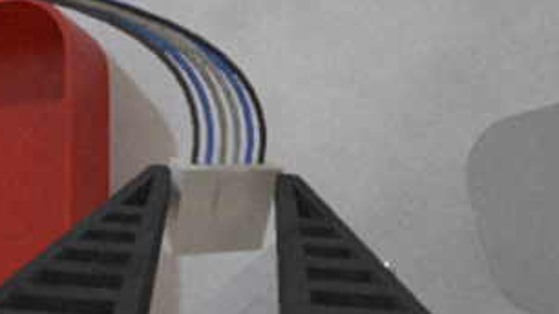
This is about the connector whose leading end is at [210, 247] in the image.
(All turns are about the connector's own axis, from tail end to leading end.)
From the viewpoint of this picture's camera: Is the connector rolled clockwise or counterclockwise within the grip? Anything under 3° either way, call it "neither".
Counterclockwise

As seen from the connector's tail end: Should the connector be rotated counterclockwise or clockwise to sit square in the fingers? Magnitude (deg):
Clockwise, 29°

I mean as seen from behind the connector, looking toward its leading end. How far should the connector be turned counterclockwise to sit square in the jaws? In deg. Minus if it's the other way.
-29
